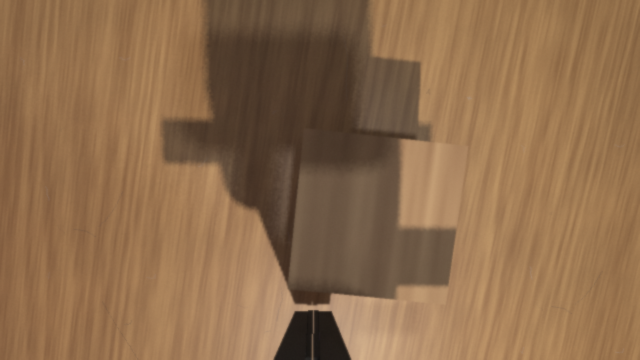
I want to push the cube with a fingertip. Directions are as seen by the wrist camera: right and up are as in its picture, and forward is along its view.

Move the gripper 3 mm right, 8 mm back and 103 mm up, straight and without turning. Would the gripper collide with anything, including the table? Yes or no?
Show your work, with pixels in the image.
Path of the gripper's tip: [313, 318] to [319, 69]
Height above the table: 8 mm to 8 mm
After 22 mm, a finger hits the cube at [357, 295].
Answer: Yes

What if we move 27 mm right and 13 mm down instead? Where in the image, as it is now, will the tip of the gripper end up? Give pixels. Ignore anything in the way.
[377, 347]
